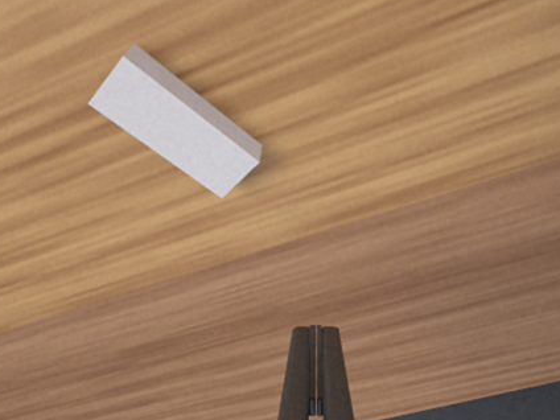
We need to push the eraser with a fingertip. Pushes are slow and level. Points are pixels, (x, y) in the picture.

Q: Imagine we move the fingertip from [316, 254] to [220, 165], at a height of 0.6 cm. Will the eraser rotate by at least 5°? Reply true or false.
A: false
